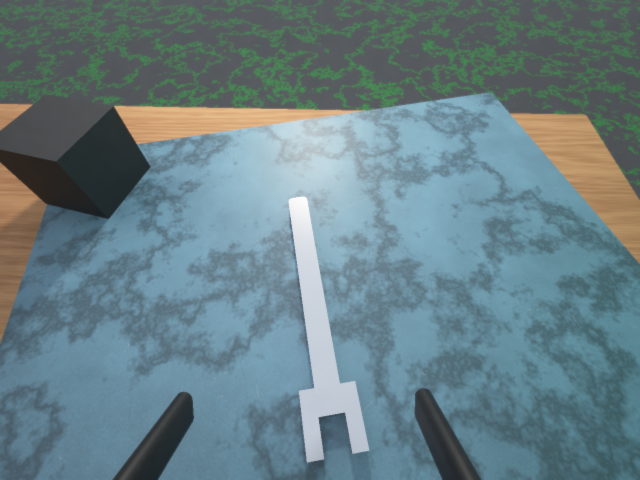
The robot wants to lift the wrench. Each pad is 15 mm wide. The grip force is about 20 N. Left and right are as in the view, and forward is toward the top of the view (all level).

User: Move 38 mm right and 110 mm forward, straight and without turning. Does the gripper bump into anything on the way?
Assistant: No.

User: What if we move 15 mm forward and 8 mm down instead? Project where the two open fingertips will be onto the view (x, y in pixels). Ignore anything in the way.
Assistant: (207, 373) and (404, 370)
